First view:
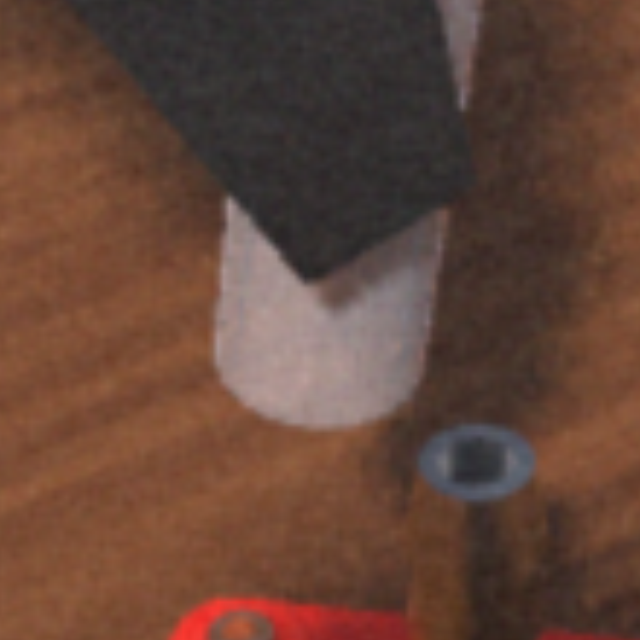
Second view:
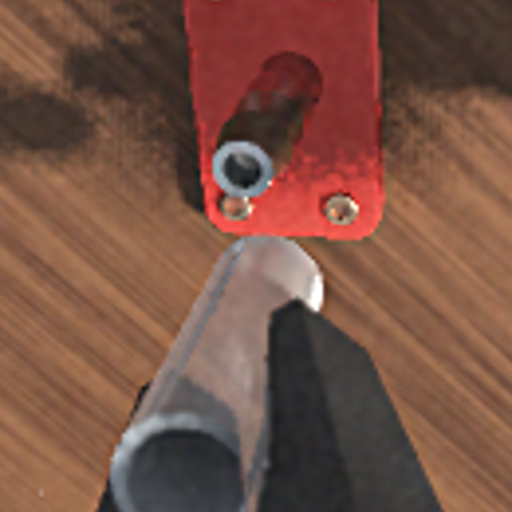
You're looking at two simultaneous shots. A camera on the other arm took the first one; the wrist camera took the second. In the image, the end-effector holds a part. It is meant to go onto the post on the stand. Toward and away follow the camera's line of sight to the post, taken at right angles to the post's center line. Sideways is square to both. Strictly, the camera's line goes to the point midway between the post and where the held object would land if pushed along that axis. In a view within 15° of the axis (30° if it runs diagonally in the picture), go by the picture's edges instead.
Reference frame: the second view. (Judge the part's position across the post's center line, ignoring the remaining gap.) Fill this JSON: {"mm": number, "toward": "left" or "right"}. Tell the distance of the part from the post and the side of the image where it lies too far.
{"mm": 8.5, "toward": "right"}

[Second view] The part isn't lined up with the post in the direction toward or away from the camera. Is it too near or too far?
Too far

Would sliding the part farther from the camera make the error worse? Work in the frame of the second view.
Yes

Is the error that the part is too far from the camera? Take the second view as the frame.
Yes

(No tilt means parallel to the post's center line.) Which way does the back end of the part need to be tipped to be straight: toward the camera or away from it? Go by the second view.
The back end needs to be tipped away from the camera.

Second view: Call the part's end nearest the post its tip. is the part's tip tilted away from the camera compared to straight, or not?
yes

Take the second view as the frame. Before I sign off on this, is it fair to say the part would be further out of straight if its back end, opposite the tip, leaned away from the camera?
No
